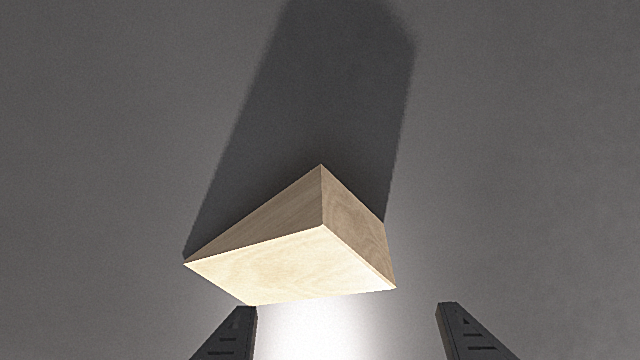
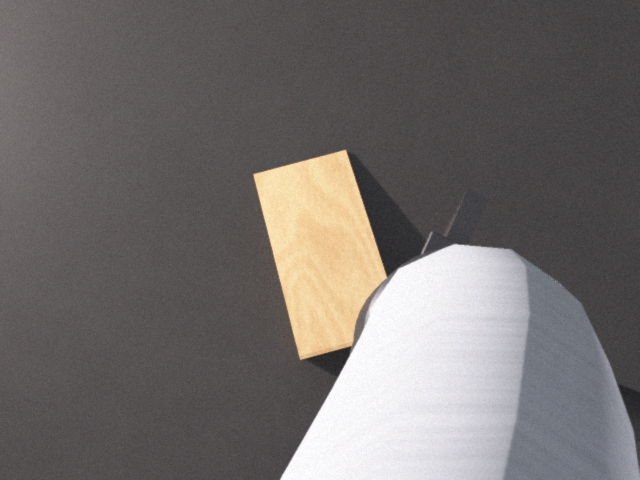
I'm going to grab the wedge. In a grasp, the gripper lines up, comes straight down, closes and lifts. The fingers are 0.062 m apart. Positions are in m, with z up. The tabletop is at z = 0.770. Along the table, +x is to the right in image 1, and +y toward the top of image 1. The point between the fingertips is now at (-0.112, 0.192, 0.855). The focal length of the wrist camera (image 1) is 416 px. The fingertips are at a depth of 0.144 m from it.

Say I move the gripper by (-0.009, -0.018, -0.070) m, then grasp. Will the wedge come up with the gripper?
No.

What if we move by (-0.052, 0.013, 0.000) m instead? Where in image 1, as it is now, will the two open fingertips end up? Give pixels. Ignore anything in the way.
(93, 288) and (285, 285)

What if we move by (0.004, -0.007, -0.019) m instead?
(274, 279) and (432, 277)

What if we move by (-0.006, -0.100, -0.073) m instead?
(274, 309) and (372, 307)

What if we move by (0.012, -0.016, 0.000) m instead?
(292, 337) and (460, 334)
